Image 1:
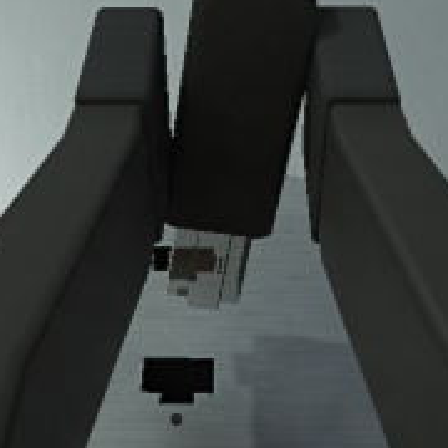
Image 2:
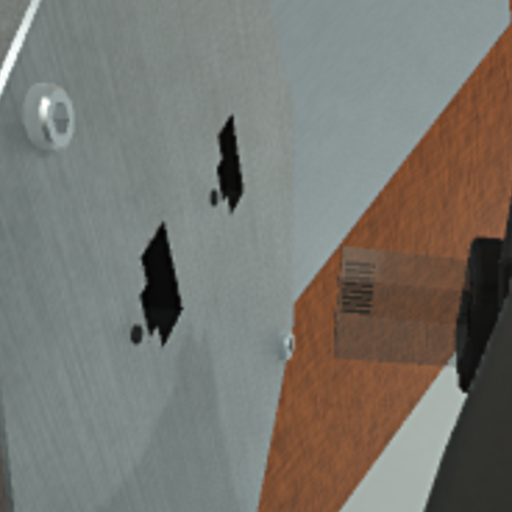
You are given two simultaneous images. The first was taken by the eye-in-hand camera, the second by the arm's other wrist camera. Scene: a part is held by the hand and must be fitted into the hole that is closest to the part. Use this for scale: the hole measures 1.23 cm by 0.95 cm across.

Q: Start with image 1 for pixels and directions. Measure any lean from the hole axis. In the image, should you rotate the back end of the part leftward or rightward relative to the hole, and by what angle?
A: Leftward, 7°
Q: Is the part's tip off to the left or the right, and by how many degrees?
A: The left, 7°
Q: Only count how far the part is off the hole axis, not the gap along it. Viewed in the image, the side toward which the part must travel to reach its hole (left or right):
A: Left
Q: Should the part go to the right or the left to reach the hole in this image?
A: The left
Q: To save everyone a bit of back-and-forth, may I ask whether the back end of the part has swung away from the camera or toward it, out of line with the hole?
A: Away
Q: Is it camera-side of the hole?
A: No.
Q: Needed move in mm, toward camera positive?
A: 3.8 mm
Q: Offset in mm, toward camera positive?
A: -3.8 mm
